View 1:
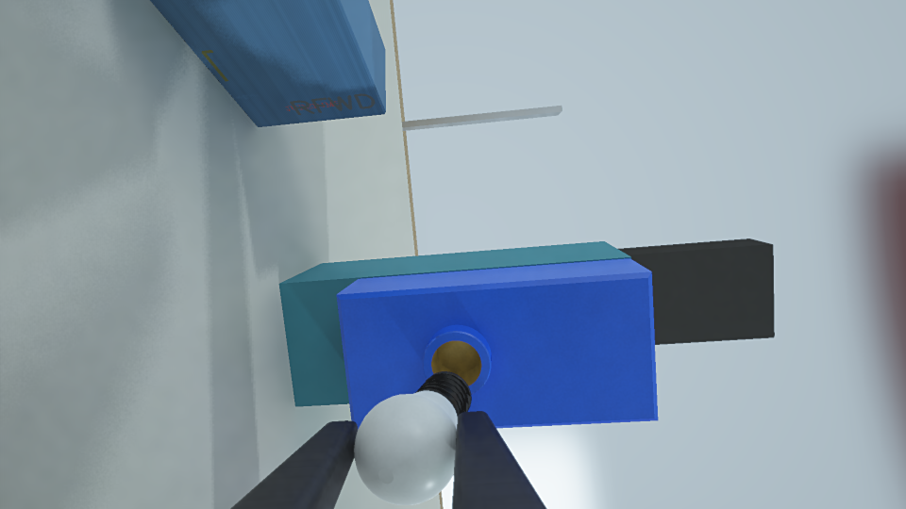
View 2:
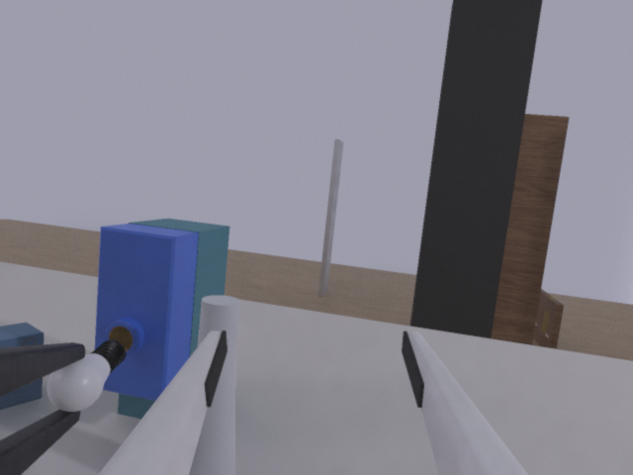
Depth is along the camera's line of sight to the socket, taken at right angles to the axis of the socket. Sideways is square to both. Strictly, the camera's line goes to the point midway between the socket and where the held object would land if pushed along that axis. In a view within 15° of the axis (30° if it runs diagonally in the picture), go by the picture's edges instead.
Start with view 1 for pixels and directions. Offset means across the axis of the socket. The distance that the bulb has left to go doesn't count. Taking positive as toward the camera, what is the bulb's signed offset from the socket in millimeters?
-4.6 mm
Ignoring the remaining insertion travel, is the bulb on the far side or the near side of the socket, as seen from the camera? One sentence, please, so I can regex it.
It is on the far side.
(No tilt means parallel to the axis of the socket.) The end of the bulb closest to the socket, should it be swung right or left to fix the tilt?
It should be swung left.
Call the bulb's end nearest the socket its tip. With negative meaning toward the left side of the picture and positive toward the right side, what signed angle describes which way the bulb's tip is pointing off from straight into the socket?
+12°
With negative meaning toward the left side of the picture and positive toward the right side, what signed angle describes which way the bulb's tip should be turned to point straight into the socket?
-12°
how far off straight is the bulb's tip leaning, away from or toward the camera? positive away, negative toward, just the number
-5°
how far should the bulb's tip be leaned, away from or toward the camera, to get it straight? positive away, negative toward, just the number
+5°
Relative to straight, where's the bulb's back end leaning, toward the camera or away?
It's leaning away from the camera.
